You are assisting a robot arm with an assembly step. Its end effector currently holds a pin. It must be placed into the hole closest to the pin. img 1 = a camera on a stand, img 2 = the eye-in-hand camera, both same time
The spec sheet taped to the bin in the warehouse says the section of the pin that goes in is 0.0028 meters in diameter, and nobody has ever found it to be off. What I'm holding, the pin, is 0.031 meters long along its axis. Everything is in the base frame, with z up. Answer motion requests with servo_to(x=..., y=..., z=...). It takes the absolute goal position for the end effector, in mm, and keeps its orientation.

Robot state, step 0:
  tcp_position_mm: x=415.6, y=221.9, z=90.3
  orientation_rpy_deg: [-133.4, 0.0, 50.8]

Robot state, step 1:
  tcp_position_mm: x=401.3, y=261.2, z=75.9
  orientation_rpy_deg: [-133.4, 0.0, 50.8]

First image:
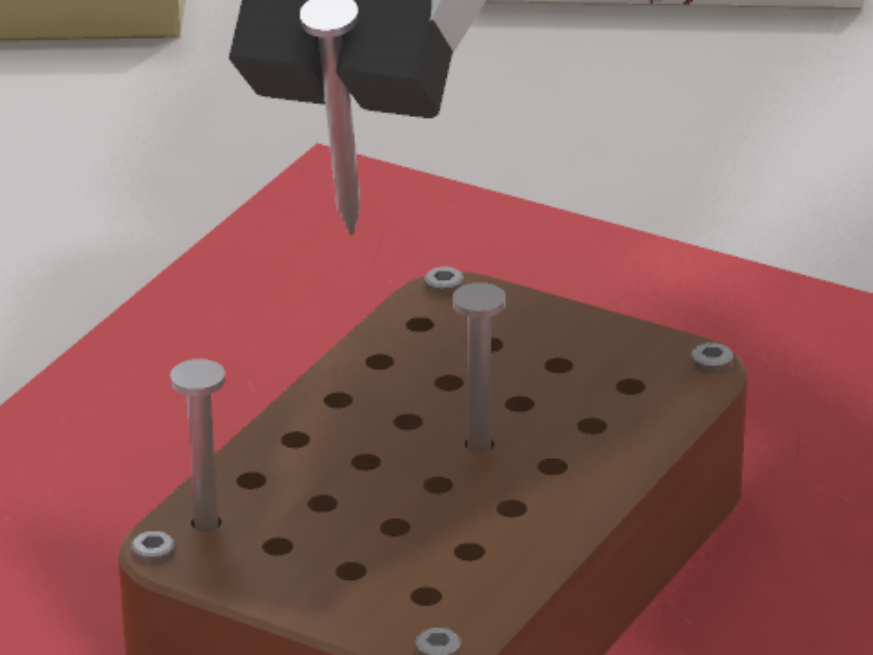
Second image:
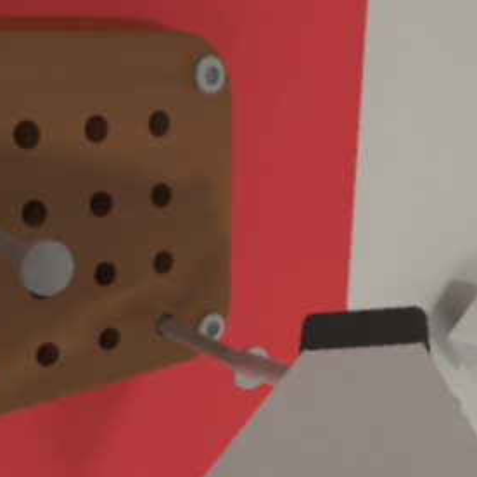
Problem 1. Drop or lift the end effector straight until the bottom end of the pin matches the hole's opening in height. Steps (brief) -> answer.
Now at x=401.3, y=261.2, z=75.9
Move by x=0.0, y=0.0, z=-33.0
x: 401.3 + 0.0 = 401.3
y: 261.2 + 0.0 = 261.2
z: 75.9 - 33.0 = 42.9
So: servo_to(x=401.3, y=261.2, z=42.9)
